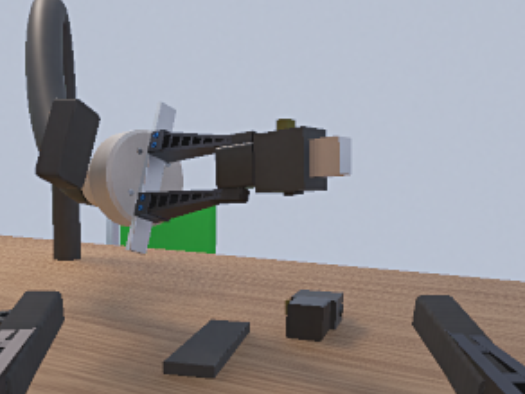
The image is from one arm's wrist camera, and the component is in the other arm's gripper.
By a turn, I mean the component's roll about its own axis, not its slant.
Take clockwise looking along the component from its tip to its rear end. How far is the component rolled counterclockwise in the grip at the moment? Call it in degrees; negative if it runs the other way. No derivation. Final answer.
18

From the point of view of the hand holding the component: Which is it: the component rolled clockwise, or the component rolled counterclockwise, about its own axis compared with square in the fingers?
Clockwise
